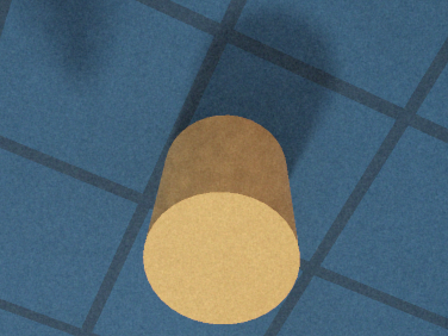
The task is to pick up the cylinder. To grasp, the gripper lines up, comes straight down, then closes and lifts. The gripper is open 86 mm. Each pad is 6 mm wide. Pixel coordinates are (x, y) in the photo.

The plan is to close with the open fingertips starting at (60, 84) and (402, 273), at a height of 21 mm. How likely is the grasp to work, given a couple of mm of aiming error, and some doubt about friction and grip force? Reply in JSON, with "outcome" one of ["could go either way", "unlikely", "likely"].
{"outcome": "could go either way"}
